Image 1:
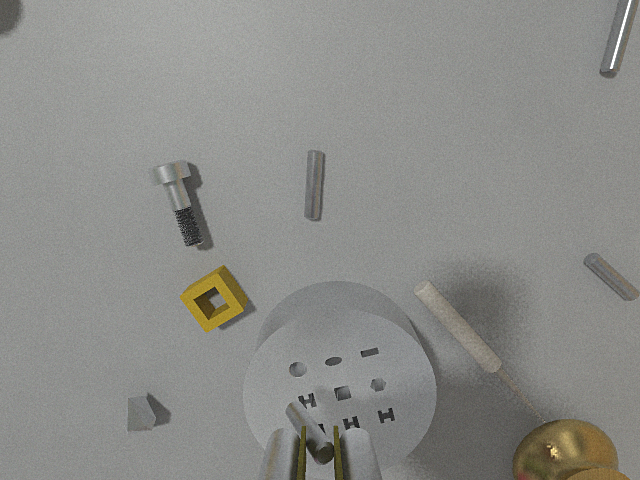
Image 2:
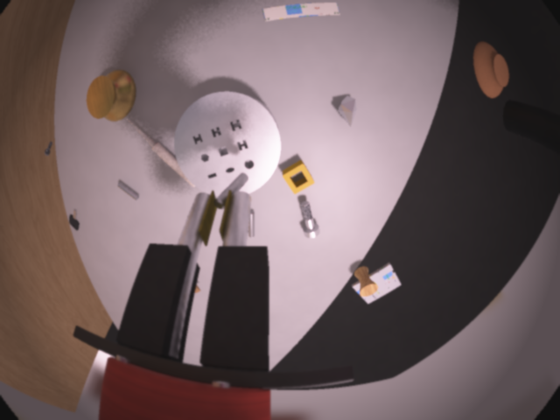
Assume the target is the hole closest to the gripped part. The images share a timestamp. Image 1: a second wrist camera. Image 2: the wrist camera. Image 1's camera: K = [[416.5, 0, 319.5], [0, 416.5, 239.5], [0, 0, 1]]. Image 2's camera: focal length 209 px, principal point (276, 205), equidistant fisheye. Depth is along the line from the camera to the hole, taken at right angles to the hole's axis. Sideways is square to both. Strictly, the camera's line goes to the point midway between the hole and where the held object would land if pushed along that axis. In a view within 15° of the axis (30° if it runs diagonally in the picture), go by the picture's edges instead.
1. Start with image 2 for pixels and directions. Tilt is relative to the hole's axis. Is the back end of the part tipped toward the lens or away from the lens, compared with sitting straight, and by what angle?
Away from the lens, 18°
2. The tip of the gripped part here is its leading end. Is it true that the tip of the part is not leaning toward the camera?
No
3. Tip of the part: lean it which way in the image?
Left
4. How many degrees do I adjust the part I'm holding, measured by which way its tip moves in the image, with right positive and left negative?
-15°
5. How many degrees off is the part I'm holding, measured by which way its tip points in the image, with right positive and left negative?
15°
